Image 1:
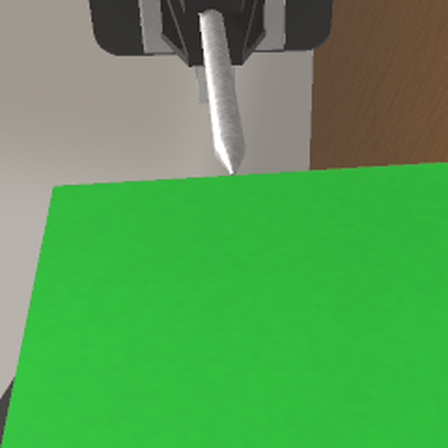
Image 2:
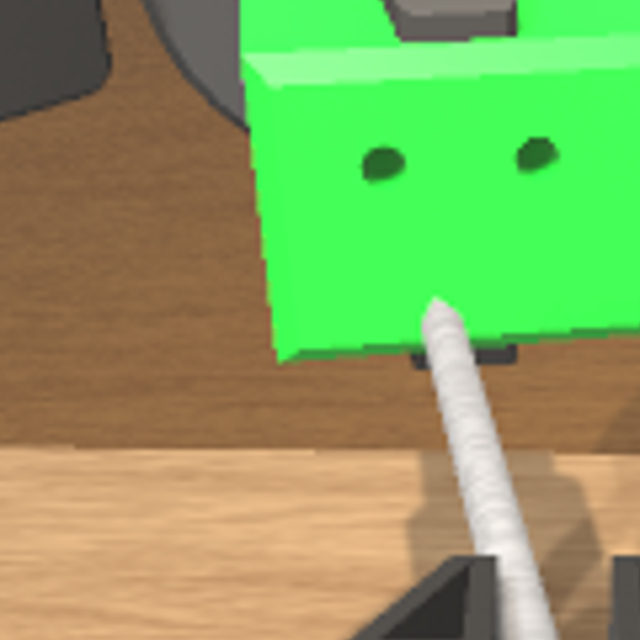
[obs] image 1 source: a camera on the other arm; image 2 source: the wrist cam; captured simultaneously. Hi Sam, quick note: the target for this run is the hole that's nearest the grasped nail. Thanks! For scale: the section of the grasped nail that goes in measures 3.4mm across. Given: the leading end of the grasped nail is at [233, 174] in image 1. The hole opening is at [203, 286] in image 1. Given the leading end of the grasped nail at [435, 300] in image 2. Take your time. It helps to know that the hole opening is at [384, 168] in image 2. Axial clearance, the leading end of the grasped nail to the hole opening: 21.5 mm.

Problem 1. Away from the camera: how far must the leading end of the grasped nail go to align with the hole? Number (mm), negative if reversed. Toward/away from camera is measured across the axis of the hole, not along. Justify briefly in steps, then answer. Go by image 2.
Image 2: tip at [435, 300], hole at [384, 168]
Image 1: tip at [233, 174], hole at [203, 286]
Let g be the gap along the axis, d the offset away from image 2's camera, and s the offset to the right in image 2
s ≈ 1.4 mm
In image 2 it looks 11.2 mm out along the axis: 0.33 g + 0.94 d - 0.01 s = 11.2
In image 1 it looks 11.4 mm out along the axis: 0.61 g - 0.15 d - 0.77 s = 11.4
Solving: g = 21.5 mm, d = 4.4 mm
=> -4.4
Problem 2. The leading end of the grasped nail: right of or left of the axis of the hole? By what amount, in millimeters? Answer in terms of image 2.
right, 1.4 mm
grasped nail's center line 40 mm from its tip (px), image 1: [213, 33]
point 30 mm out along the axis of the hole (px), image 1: [192, 120]
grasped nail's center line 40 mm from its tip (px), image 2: [505, 557]
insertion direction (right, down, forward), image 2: [-0.17, -0.58, 0.80]
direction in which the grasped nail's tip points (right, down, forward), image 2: [-0.17, -0.58, 0.80]
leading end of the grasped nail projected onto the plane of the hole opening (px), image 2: [410, 208]
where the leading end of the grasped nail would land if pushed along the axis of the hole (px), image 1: [252, 303]
